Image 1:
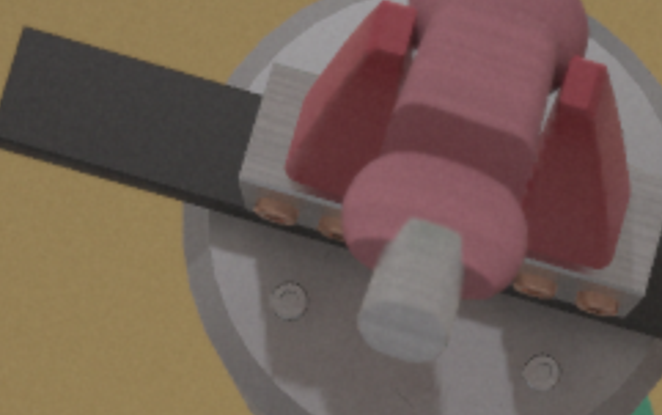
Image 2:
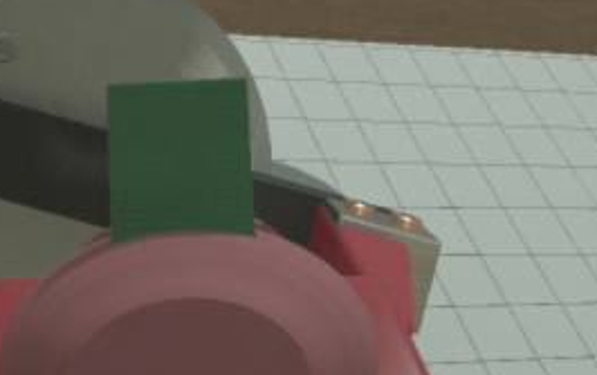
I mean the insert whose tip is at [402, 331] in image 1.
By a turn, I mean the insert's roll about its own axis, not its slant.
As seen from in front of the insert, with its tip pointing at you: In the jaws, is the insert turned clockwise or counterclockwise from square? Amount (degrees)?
Clockwise, 3 deg

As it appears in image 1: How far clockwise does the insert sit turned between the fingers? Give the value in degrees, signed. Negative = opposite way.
3

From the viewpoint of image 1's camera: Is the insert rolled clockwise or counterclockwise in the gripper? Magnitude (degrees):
Clockwise, 3 deg
